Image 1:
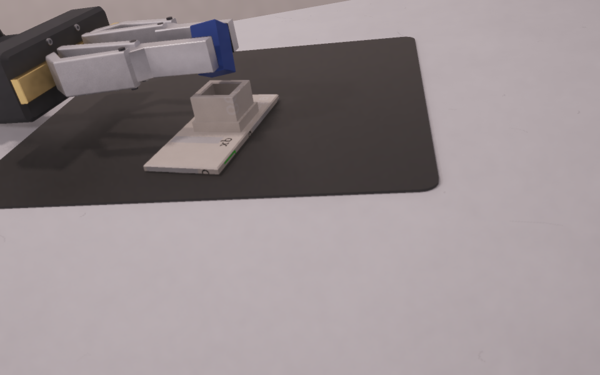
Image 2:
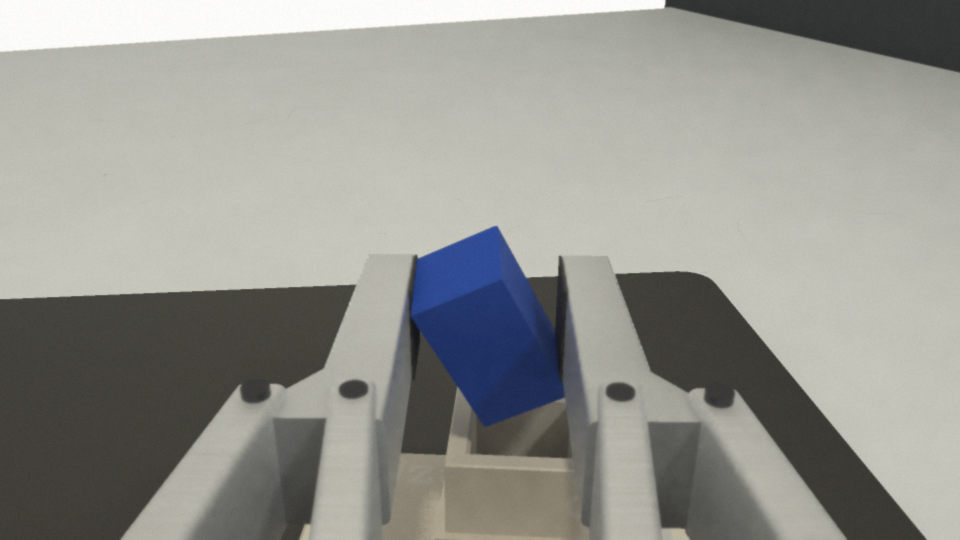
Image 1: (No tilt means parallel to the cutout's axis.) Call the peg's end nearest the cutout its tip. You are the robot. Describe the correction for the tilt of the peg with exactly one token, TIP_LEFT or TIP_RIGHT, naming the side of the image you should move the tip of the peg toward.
TIP_RIGHT
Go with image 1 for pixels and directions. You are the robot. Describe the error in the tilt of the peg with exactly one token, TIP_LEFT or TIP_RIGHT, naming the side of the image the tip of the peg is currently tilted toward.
TIP_LEFT
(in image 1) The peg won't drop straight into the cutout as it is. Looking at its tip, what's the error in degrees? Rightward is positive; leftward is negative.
-2.0°
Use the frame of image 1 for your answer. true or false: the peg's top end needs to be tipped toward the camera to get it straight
true
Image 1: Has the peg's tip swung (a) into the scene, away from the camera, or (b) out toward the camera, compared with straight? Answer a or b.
b
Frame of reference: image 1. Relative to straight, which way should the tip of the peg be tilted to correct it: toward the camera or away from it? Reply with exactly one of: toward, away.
away
